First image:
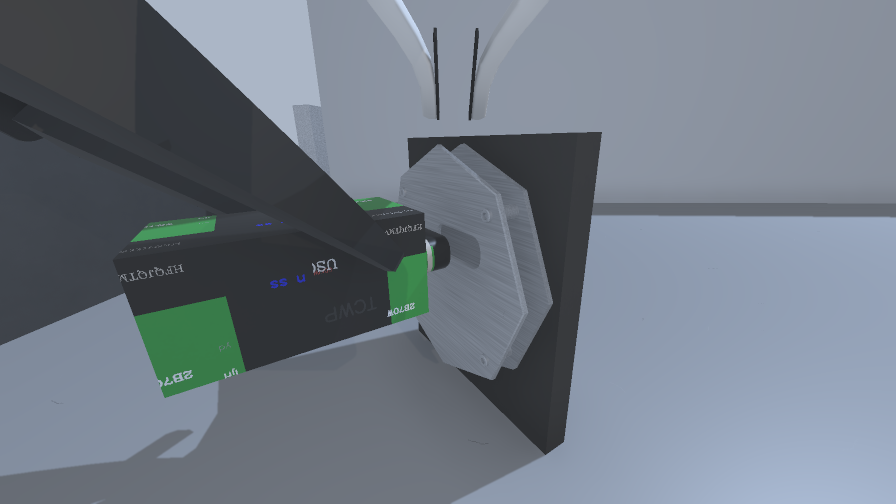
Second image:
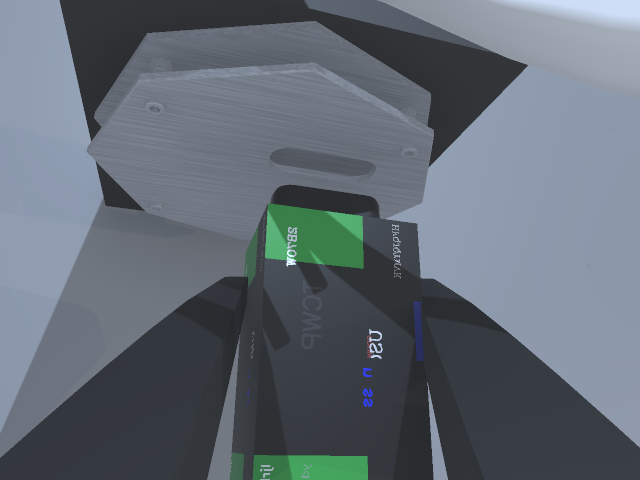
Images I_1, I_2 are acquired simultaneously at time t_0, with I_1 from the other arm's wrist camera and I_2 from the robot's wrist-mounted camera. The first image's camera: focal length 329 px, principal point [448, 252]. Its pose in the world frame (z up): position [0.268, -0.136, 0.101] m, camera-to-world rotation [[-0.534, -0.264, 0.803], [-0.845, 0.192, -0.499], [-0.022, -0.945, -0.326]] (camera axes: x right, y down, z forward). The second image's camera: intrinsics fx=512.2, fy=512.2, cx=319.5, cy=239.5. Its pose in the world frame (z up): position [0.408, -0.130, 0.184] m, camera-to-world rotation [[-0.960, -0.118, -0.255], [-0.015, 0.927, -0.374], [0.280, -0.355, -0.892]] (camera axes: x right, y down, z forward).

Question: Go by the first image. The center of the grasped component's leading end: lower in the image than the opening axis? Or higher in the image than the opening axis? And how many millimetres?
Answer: 2.7 mm higher
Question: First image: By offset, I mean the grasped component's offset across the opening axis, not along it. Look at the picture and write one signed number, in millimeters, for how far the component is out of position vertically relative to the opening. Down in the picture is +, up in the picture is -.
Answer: -2.7 mm
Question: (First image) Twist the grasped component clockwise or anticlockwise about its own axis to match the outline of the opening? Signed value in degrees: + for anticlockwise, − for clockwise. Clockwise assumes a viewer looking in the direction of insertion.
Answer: 0
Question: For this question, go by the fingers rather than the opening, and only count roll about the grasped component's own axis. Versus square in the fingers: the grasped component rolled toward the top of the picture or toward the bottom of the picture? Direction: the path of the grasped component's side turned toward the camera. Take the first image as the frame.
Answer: down
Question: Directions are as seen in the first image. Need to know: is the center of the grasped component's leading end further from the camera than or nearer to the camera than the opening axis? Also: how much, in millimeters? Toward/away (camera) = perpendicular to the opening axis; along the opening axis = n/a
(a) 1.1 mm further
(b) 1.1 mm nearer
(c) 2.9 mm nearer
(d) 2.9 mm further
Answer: b
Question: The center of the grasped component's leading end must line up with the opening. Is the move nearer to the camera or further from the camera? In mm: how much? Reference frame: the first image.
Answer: 1.1 mm further
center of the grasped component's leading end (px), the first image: [429, 244]
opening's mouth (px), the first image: [456, 245]
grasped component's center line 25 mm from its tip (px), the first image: [365, 257]
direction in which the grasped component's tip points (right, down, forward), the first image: [0.84, -0.19, 0.50]
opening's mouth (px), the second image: [322, 166]
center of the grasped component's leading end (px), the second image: [325, 199]
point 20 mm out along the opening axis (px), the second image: [321, 230]
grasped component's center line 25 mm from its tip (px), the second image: [324, 287]
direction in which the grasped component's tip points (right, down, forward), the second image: [0.01, -0.93, 0.37]
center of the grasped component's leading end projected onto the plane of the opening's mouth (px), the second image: [325, 161]
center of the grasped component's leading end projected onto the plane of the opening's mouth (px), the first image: [456, 238]
